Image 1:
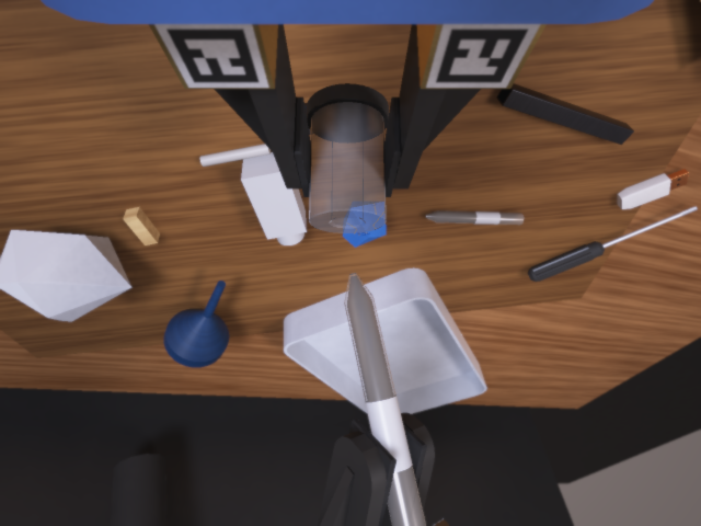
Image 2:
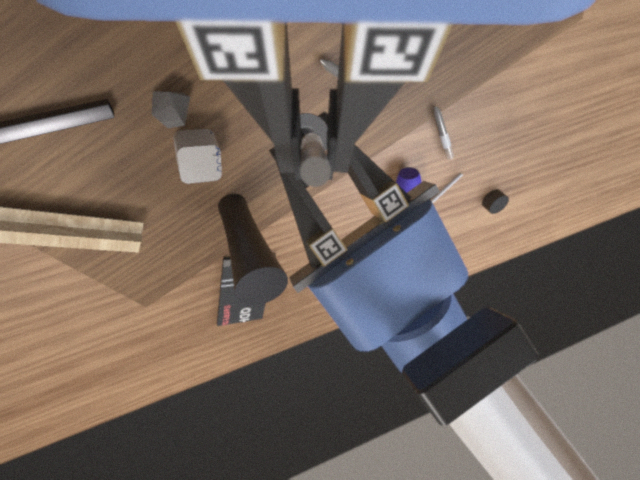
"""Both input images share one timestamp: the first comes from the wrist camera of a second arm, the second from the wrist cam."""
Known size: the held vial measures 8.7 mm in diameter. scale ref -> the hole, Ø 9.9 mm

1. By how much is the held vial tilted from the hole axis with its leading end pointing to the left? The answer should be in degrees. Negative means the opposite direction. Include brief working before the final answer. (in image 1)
Leading end at (353, 273)
50 mm back along its center line: (392, 451)
If it were straight, that would be at (353, 456)
The difference has a component of 39.3 px to the right
At about 3.71 px/mm, that's 39.3 / 3.71 = 10.6 mm
Its rear end leans asin(10.6 / 50) = 12° that way, so its leading end points to the left
Final answer: 12
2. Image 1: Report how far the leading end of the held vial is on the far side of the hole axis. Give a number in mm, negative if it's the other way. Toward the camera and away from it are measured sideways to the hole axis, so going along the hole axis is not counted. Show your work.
Leading end at (353, 273), hole at (347, 223)
Gap along the axis ≈ 15.9 mm
Pushed straight in, it lands at (352, 222)
Its miss has a component of 1.0 px nearer to the camera
Scale that way ≈ 1.0 px/mm
Offset = 1.0 / 1.0 = 1.0 mm
Final answer: -1.0
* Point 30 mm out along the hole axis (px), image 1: (347, 322)
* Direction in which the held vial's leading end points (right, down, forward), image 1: [-0.21, -0.96, 0.20]
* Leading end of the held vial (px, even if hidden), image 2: (311, 140)
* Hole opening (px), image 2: (306, 137)
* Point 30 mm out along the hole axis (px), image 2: (319, 136)
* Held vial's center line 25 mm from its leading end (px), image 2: (312, 148)
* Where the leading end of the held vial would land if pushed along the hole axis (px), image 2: (305, 140)
